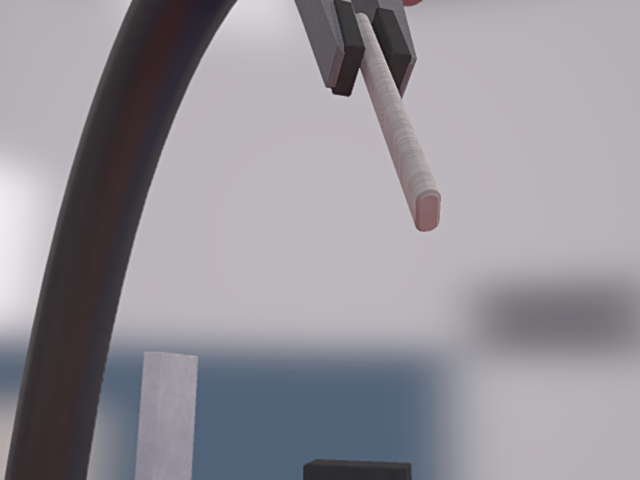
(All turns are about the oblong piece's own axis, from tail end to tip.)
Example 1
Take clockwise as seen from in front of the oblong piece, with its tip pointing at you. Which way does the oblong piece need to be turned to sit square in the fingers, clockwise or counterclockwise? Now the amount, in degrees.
19° clockwise

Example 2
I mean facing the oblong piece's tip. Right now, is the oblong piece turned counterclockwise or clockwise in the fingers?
Counterclockwise
